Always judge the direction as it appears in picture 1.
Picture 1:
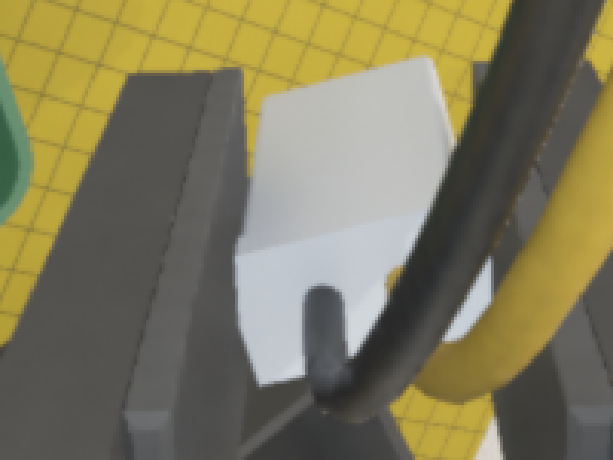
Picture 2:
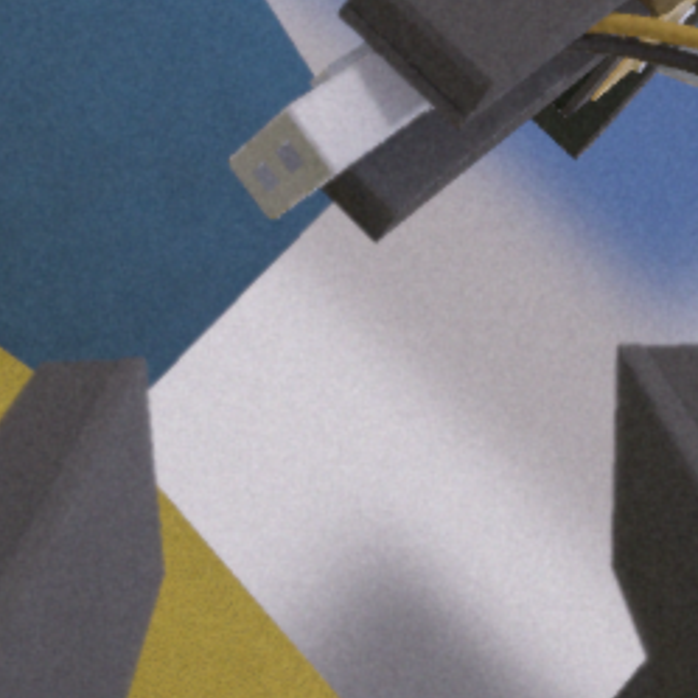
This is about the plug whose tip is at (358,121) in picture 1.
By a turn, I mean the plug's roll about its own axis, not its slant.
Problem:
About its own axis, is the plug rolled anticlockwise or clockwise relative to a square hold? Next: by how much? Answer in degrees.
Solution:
Anticlockwise, 14 deg
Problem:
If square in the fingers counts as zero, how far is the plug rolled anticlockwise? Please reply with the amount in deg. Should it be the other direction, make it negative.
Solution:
14
